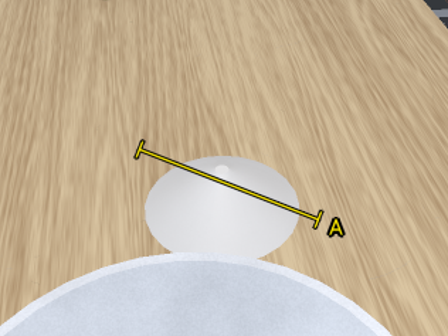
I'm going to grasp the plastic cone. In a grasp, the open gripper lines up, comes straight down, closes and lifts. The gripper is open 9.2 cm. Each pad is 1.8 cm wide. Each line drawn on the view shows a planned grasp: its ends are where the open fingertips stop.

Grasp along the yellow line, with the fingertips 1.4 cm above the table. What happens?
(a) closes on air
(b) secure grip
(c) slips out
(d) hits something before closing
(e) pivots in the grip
c
